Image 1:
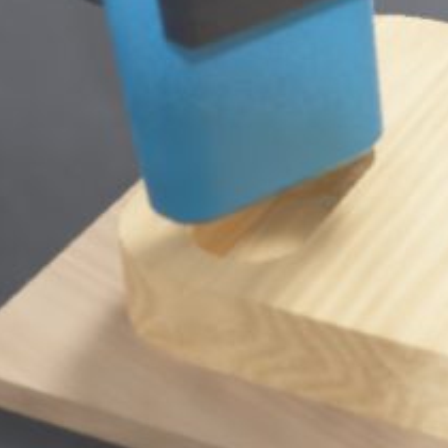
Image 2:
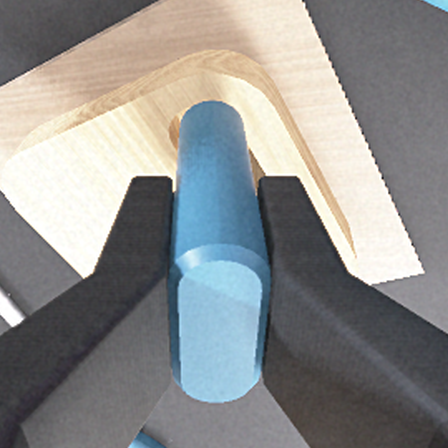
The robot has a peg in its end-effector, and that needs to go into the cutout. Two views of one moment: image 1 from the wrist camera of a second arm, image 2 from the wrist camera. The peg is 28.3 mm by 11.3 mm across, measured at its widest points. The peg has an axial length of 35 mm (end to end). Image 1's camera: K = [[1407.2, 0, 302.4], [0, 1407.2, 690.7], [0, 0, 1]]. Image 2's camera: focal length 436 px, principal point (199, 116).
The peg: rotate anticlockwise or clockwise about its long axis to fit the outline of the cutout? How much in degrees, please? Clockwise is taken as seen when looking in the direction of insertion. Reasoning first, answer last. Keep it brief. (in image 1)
Across its leading end, its midline runs from (168, 219) to (365, 132)
Matched to the cutout, that would run from (213, 233) to (320, 121)
So it's rolled about 29° clockwise
=> Anticlockwise, 29°
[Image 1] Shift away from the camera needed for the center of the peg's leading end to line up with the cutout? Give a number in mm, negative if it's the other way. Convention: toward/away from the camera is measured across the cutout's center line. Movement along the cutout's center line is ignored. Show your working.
Image 1: leading end at (269, 174), cutout at (285, 190)
Image 2: leading end at (211, 165), cutout at (224, 167)
Let g be the gap along the axis, d the offset away from image 1's camera, and s the offset to the right in image 1
s ≈ -1.7 mm
In image 1 it looks 1.5 mm out along the axis: 0.87 g + 0.49 d = 1.5
In image 2 it looks -2.5 mm across the axis (right is positive): 0.87 d - 0.5 s = -2.5
Solving: g = 3.9 mm, d = -3.9 mm
=> 3.9
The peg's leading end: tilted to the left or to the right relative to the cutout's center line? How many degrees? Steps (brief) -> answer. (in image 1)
Leading end at (269, 174)
10 mm back along its center line: (255, 81)
If it were straight, that would be at (267, 83)
The difference has a component of 12.5 px to the left
At about 9.81 px/mm, that's 12.5 / 9.81 = 1.3 mm
Its tail end leans asin(1.3 / 10) = 7° that way, so its leading end points to the right
=> Right, 7°
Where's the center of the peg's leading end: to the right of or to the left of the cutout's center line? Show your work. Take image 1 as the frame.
Leading end at (269, 174), cutout at (285, 190)
Gap along the axis ≈ 3.9 mm
Pushed straight in, it lands at (270, 208)
Its miss has a component of 15.1 px to the left
Scale that way ≈ 9.07 px/mm
Offset = 15.1 / 9.07 = 1.7 mm
=> Left
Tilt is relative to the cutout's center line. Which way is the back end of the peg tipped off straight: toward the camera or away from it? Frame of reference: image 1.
The back end is tipped away from the camera.
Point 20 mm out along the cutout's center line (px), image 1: (282, 5)
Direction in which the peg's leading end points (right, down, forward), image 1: [0.13, 0.69, 0.71]
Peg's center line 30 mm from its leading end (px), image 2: (216, 304)
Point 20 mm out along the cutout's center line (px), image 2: (215, 247)
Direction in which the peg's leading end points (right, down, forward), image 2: [0.00, -0.48, 0.87]
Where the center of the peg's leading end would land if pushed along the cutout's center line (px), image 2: (213, 152)
